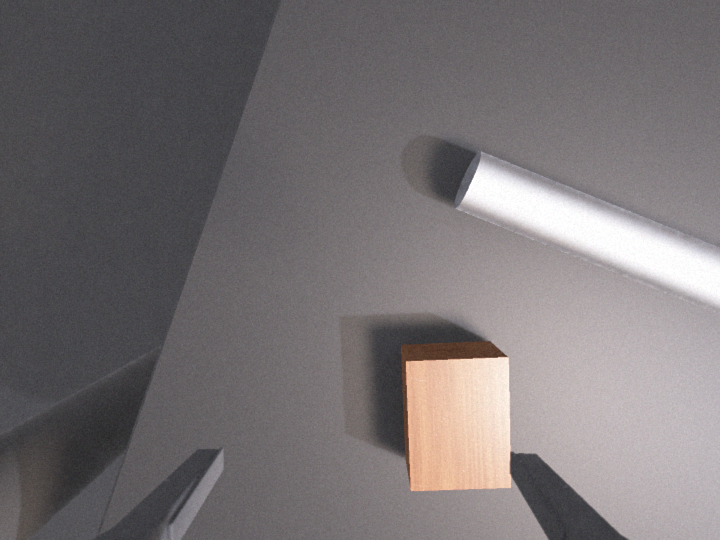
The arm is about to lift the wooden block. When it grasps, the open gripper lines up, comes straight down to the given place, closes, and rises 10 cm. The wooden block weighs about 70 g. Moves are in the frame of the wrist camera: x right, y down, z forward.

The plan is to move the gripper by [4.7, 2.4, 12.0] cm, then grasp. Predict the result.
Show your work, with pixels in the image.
Open fingertips: [380, 408] and [523, 410]
Their height above the table: 2.1 cm
Way in: clear.
The fingers overlap it by 1.2 cm from their tips.
Width at the pads: 5.0 cm
Once gripped, the pads press on it head-on.
Weight: about 70 g
Center of mass: [452, 412], 0.4 cm horizontally from the middle of where it's gripped
The pads can hold that.
Answer: It's held firmly, and lifts cleanly.

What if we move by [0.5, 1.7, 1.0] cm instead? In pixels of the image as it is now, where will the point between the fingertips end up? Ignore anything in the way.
[381, 505]

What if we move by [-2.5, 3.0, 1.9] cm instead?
[283, 531]

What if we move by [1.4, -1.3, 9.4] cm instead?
[392, 348]

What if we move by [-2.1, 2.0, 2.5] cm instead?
[299, 489]

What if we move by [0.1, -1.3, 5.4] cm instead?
[365, 367]

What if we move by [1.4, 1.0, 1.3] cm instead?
[412, 475]

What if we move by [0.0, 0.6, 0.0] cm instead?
[365, 482]
